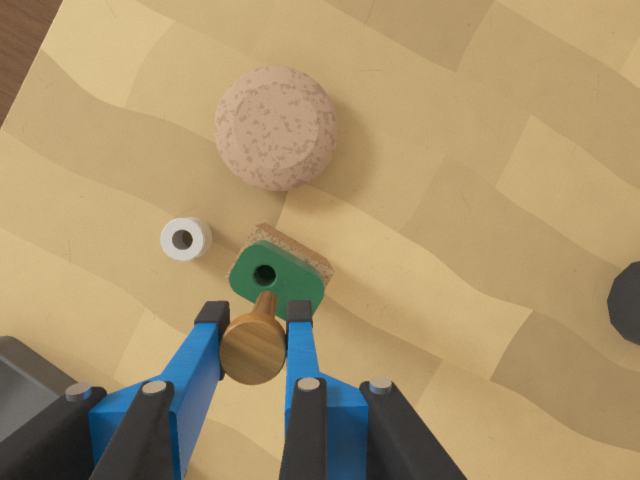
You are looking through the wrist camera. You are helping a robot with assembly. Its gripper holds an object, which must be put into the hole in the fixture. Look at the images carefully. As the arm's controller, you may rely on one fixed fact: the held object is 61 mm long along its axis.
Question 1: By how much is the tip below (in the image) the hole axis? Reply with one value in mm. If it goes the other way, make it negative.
10.2
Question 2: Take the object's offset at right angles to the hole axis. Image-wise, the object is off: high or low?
Low
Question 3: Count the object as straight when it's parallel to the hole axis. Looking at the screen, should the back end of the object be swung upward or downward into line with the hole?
upward
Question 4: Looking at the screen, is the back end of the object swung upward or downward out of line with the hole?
downward
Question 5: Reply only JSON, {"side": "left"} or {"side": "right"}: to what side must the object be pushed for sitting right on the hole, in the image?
{"side": "left"}
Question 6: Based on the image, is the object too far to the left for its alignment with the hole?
No
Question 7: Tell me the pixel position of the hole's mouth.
(264, 275)
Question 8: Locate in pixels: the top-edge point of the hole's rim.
(264, 265)
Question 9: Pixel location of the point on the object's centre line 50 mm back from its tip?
(256, 340)
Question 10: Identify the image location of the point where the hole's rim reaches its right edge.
(275, 275)
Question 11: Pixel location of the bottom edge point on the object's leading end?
(267, 311)
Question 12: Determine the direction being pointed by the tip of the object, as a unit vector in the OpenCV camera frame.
[-0.06, -0.10, 0.99]
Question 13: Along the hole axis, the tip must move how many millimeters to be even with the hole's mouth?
Unclear from nearly end-on: roughly 0 to 15 mm. A side view would settle it.
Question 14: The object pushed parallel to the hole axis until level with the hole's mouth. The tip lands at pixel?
(268, 298)
